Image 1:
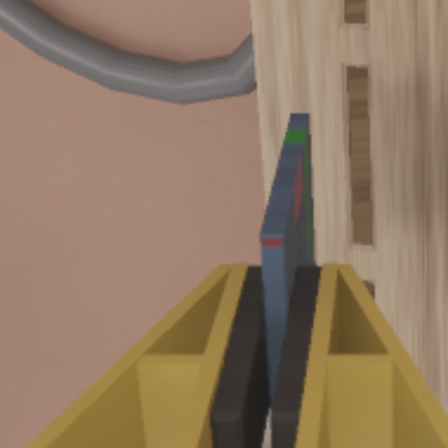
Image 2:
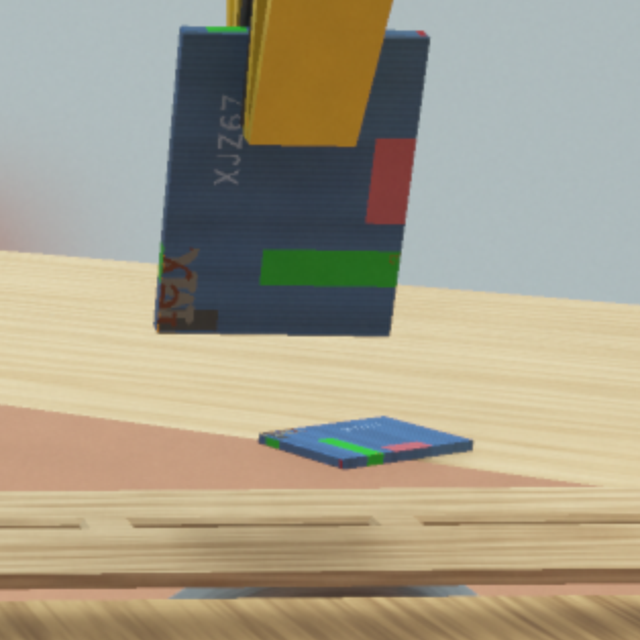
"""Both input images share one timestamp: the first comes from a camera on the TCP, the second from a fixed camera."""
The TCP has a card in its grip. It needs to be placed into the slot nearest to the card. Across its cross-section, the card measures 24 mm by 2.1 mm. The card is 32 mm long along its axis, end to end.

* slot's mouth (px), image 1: (358, 160)
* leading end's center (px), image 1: (304, 212)
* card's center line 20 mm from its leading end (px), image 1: (289, 294)
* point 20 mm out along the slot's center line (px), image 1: (310, 225)
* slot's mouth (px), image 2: (253, 521)
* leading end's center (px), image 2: (271, 332)
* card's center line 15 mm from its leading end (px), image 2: (286, 195)
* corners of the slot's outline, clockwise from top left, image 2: (131, 519), (367, 517), (375, 524), (136, 526)
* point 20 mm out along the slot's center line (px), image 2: (258, 331)
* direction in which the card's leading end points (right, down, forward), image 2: [-0.03, 0.92, 0.38]
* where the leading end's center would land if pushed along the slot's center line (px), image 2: (265, 519)
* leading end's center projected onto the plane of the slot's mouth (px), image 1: (353, 149)
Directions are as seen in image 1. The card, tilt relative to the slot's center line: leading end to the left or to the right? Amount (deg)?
14 degrees left
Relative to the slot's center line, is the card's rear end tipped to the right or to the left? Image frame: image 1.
right
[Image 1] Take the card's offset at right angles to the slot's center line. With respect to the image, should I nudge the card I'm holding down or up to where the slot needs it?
down
